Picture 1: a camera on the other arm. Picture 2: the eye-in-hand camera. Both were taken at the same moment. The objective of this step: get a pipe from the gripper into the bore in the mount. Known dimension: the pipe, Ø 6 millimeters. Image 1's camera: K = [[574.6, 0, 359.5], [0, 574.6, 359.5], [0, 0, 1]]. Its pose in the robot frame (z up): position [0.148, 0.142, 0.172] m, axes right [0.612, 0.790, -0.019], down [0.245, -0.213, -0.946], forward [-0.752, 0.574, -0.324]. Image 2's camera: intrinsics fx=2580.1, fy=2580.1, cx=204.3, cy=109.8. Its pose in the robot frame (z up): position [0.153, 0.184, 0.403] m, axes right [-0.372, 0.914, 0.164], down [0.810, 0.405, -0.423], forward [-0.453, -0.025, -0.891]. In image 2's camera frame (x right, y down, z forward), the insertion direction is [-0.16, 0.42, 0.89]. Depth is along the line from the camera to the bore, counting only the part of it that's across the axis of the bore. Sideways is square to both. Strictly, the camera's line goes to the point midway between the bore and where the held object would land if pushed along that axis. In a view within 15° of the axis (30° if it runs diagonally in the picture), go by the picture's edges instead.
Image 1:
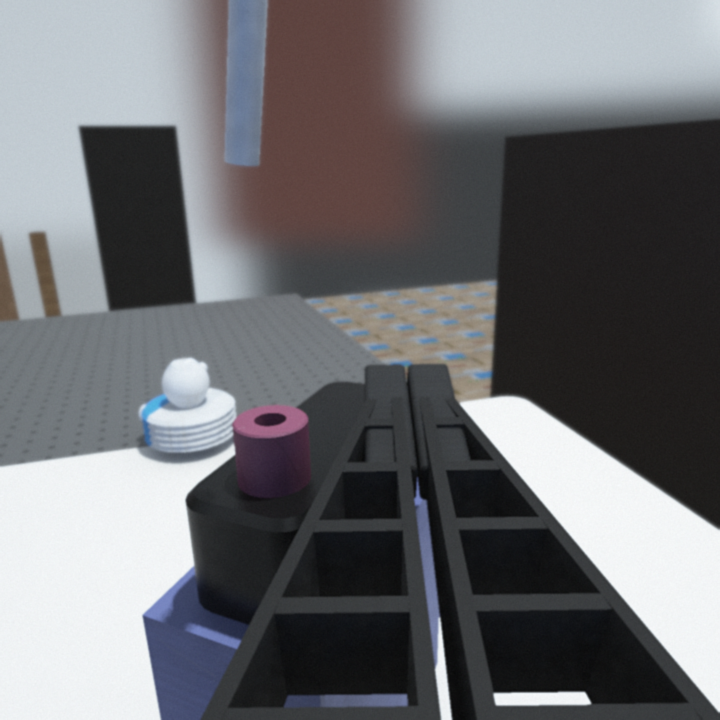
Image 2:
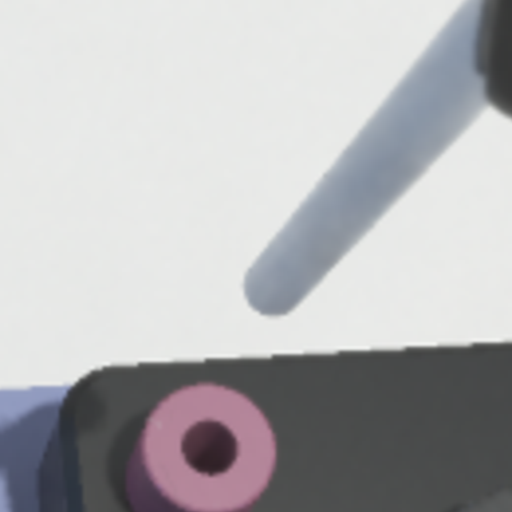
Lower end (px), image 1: (241, 163)
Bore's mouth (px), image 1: (270, 419)
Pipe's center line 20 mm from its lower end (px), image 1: (246, 33)
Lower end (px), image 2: (273, 286)
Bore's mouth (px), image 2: (209, 447)
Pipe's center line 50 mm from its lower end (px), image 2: (377, 168)
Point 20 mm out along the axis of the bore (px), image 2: (240, 390)
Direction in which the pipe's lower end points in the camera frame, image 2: [-0.14, 0.25, 0.96]
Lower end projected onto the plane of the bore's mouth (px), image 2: (191, 445)
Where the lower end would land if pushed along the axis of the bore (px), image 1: (263, 423)
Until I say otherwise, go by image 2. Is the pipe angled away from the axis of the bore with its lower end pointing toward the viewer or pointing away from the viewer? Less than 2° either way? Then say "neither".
Away
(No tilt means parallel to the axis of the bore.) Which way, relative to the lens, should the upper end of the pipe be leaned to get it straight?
Away from the lens
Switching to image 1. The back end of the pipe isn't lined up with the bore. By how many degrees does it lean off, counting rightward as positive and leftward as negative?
+7°
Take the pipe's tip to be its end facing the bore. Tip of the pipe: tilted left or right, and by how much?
Left by 7°
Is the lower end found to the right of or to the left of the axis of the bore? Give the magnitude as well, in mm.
Left, 1.5 mm
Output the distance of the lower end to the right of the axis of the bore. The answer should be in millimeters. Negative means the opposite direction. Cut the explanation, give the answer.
-1.5
